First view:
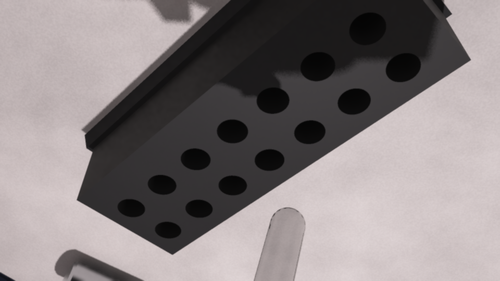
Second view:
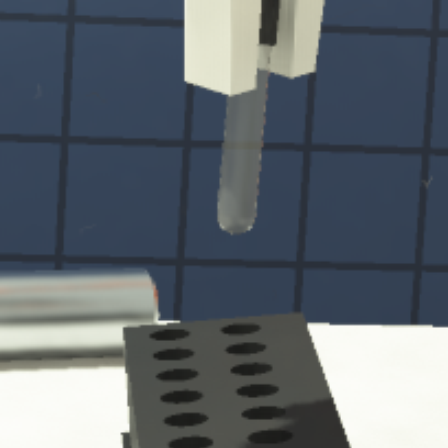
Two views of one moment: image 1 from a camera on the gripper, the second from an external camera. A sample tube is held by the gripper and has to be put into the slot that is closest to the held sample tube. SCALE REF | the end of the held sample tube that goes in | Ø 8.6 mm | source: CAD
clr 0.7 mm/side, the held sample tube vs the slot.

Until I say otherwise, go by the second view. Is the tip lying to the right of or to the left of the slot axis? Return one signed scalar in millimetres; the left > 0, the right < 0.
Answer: 4.2
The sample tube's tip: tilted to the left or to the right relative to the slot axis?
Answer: left
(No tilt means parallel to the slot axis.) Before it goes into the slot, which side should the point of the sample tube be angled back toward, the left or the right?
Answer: It should be angled back toward the right.
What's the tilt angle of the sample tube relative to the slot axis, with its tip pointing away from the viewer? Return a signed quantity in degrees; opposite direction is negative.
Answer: -11
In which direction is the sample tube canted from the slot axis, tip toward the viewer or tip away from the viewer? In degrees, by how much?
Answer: toward, 11°
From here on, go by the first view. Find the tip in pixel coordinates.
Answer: [290, 212]
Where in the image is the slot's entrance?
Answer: [273, 100]
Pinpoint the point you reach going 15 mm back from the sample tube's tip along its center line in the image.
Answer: [278, 261]
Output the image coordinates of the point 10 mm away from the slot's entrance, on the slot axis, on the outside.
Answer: [274, 121]
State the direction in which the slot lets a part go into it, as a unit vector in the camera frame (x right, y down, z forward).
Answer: [0.00, -0.65, 0.76]
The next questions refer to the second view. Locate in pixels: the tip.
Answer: [234, 233]
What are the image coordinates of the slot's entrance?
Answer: [263, 413]
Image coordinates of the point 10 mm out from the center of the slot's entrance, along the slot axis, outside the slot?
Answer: [261, 370]
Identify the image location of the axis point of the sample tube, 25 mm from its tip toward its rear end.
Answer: [244, 121]
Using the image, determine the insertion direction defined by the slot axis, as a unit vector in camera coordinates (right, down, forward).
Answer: [0.05, 0.98, 0.18]
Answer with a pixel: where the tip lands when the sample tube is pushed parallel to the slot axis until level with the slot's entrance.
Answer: [245, 414]
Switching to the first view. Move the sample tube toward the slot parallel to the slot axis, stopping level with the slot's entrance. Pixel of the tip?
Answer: [282, 108]
